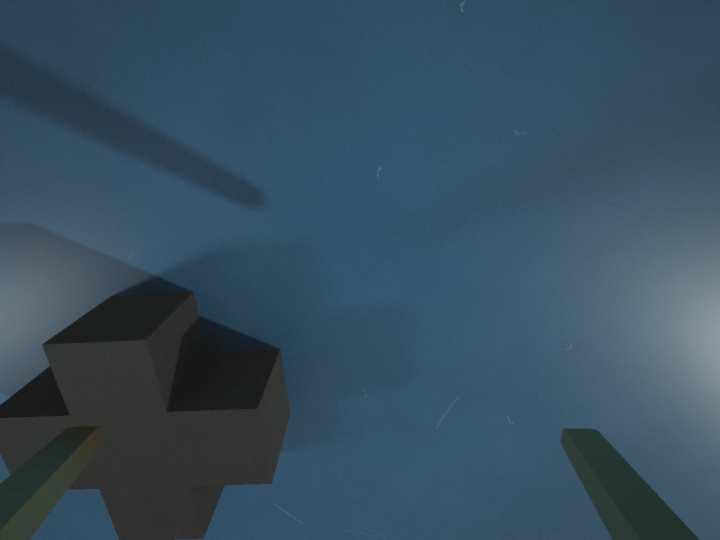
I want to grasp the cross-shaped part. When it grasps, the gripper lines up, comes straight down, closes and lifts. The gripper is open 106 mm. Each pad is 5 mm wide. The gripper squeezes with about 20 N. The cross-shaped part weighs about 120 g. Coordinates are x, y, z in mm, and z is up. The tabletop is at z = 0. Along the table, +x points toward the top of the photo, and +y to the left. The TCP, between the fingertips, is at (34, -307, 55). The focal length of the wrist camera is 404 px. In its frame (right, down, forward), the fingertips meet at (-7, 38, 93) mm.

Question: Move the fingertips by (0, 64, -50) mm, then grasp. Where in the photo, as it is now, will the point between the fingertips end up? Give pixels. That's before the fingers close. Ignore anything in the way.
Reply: (158, 324)

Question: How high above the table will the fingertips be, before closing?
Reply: 4 mm

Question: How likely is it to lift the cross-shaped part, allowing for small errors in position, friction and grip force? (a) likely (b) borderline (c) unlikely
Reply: a

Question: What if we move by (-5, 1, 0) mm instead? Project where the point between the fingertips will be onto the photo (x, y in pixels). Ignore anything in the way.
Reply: (324, 450)

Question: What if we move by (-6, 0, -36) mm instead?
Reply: (339, 366)

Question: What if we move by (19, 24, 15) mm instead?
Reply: (181, 412)
